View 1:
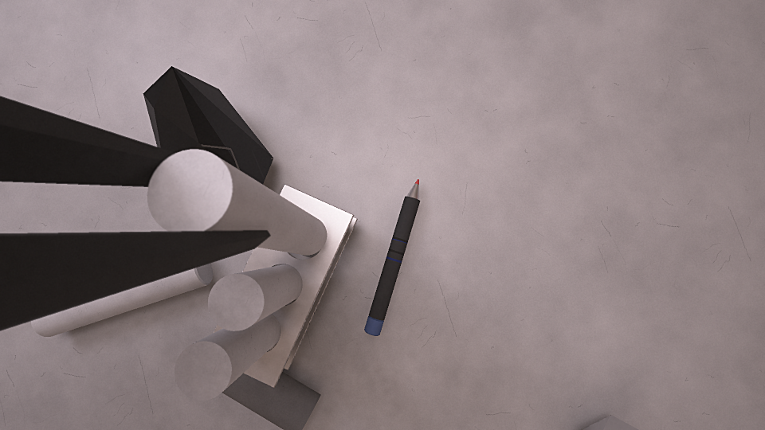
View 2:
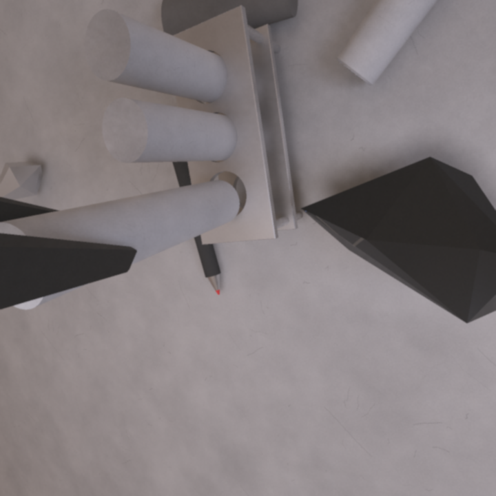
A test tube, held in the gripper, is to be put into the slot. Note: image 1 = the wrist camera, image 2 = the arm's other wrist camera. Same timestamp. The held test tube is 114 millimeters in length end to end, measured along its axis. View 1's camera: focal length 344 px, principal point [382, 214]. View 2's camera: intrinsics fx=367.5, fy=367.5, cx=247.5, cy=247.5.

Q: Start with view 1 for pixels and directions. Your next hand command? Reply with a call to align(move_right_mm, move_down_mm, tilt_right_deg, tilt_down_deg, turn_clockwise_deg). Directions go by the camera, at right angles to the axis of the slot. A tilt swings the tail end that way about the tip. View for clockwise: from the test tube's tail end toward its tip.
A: align(-3.4, 1.8, 3, 4, 0)

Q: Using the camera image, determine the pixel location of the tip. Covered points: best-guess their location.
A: [308, 235]

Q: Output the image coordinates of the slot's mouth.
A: [303, 238]

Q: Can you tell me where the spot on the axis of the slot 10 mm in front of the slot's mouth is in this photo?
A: [299, 238]

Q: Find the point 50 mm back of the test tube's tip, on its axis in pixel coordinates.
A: [277, 224]

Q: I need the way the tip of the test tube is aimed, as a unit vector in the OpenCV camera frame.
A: [0.06, 0.16, 0.99]

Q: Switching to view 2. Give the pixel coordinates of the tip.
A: [220, 201]

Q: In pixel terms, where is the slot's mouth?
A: [226, 194]

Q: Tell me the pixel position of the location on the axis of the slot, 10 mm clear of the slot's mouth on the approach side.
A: [215, 196]

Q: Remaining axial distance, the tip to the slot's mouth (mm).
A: 2.8 mm

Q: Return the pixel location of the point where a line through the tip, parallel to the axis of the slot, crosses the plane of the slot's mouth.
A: [223, 201]

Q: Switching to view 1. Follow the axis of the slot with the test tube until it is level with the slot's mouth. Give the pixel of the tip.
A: [309, 235]
